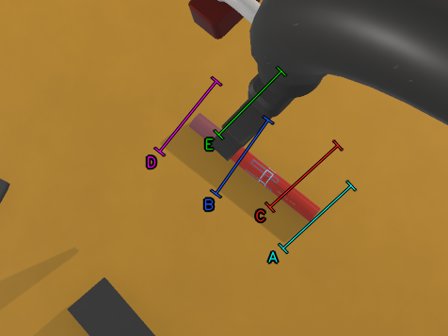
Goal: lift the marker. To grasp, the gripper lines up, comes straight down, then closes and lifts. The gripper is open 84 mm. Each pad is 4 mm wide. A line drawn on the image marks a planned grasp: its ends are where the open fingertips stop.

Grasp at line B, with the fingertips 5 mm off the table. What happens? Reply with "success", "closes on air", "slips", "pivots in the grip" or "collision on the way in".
success
